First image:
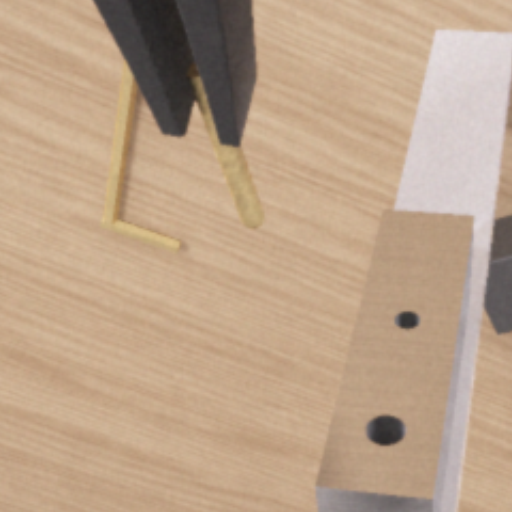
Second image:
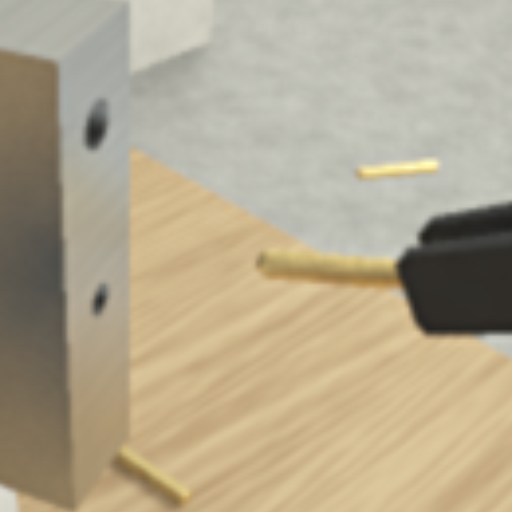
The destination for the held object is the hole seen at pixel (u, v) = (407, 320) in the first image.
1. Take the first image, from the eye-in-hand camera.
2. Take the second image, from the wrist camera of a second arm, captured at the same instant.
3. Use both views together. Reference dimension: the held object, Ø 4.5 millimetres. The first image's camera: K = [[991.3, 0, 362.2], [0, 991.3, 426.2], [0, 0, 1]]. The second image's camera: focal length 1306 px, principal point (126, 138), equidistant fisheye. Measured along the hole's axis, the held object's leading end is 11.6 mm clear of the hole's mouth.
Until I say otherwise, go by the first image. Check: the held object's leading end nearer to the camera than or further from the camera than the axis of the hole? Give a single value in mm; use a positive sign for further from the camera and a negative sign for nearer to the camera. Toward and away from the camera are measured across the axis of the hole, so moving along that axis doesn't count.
15
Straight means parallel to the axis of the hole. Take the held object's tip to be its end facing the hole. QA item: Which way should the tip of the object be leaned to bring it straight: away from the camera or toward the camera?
The tip should be leaned 4° toward the camera.
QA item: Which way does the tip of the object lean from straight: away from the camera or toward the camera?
The tip leans 4° away from the camera.
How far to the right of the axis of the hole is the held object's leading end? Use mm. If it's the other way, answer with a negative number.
-26
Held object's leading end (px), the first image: (255, 225)
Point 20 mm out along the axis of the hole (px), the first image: (407, 229)
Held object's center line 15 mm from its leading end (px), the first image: (231, 158)
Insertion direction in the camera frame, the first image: [0.04, 0.66, 0.75]
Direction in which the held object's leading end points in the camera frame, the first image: [0.19, 0.59, 0.79]
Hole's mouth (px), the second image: (100, 300)
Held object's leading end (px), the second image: (257, 262)
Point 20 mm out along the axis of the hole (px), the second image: (241, 340)
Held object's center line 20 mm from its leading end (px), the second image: (389, 274)
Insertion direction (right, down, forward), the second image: [-0.90, -0.21, 0.38]
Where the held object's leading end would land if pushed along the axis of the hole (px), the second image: (185, 244)
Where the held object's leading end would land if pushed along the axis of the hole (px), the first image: (262, 275)
